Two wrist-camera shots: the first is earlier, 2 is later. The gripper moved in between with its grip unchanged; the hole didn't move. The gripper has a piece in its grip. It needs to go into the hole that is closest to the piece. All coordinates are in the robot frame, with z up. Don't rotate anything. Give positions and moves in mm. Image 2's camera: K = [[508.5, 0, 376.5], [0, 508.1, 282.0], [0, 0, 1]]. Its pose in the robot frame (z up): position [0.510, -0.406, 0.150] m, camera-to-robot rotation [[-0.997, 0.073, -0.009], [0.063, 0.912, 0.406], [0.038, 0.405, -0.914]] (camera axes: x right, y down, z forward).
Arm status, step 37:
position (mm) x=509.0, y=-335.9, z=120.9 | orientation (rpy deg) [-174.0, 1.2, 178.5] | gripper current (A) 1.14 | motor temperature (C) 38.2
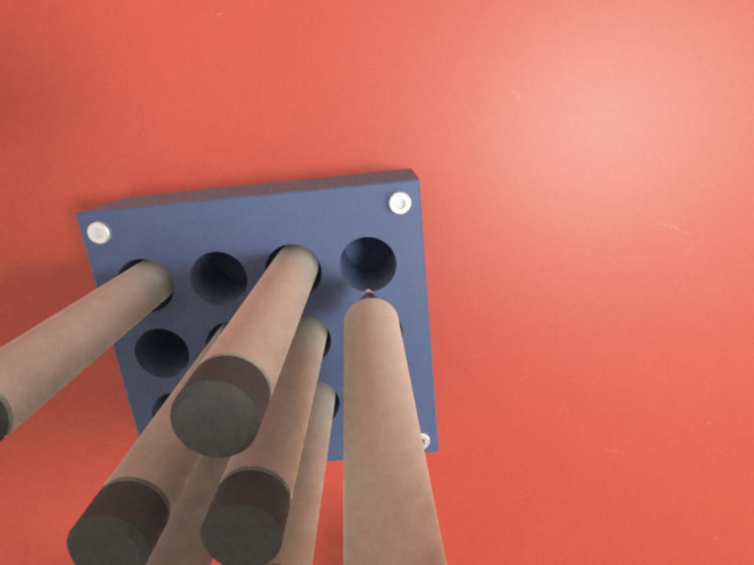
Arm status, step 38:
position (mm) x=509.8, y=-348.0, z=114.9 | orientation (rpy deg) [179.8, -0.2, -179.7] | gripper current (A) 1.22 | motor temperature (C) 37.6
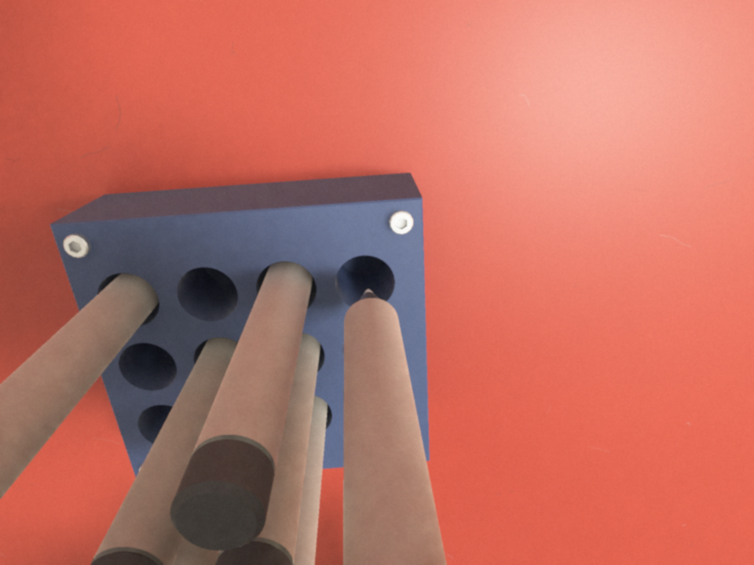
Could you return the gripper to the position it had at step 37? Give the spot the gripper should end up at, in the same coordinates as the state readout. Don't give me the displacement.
x=509.0, y=-335.9, z=120.9
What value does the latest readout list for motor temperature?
37.6 C
